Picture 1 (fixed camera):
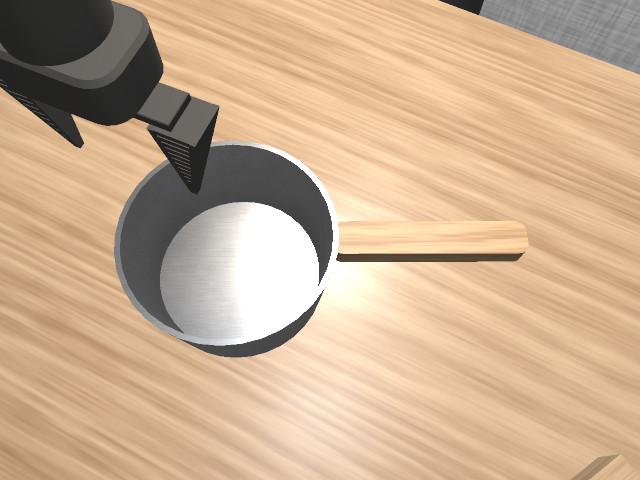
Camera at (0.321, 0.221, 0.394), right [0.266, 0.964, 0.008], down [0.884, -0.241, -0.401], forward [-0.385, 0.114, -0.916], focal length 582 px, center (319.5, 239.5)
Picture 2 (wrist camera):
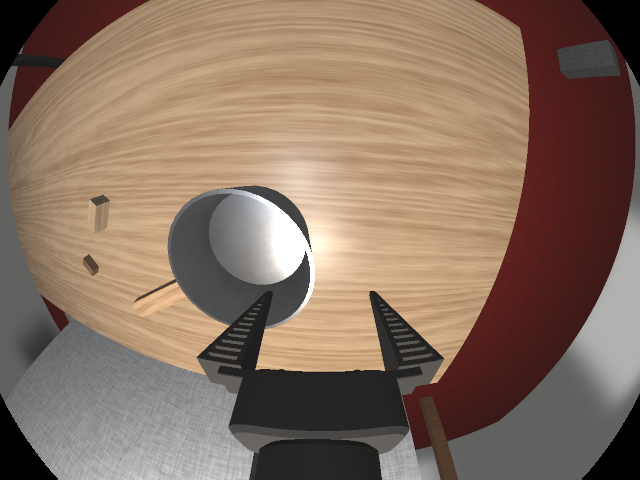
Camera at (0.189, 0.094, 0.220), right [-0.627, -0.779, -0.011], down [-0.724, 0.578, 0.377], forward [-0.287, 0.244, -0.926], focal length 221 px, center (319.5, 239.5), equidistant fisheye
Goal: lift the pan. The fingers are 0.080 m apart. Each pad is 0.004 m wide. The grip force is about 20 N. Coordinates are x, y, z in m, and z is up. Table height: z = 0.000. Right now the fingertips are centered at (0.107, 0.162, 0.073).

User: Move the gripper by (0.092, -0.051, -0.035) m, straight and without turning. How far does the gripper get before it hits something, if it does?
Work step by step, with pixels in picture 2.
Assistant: Path of the gripper's tip: (320, 294) to (299, 159)
Height above the table: 0.073 m to 0.038 m
After 0.079 m, a finger hits the pan at (247, 197).
Answer: About 0.079 m

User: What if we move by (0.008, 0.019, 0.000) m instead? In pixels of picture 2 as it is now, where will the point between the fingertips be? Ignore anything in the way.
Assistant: (297, 299)

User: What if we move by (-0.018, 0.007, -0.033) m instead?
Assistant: (326, 289)

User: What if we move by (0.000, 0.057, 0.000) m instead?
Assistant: (272, 323)

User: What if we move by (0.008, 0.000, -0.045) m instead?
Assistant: (315, 261)

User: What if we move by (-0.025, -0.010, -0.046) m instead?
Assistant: (343, 278)

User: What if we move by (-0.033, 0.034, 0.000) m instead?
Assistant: (314, 333)

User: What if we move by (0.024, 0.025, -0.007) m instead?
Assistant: (280, 285)

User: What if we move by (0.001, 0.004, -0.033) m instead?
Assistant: (317, 275)
